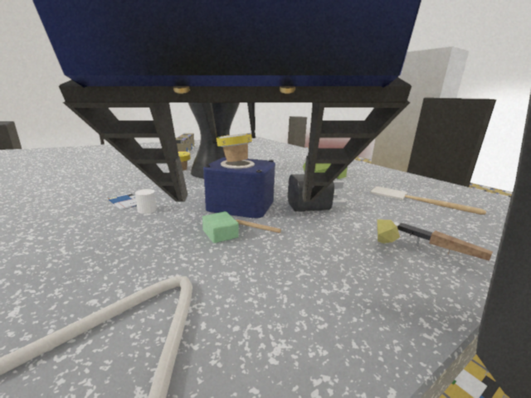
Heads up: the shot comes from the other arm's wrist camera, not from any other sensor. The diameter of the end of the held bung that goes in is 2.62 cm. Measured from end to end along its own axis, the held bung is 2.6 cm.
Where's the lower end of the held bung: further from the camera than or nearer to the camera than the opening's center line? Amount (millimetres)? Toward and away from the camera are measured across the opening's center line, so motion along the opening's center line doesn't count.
Hard to tell from this view: probably between 2.0 mm nearer and 18.0 mm further. A closer look or another angle would help.
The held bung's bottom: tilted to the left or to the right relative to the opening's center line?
right
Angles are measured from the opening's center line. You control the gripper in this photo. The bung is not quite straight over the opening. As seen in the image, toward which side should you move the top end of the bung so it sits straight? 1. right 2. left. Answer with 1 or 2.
1
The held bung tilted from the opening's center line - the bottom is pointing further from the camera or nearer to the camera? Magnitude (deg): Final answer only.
6° nearer
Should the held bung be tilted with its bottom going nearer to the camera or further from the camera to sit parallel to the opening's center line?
further
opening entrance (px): [237, 163]
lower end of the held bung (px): [237, 159]
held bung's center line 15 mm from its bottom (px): [235, 145]
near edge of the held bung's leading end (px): [237, 160]
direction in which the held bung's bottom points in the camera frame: [0.12, 0.96, 0.27]
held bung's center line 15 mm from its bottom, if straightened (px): [237, 145]
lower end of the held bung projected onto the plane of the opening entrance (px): [237, 161]
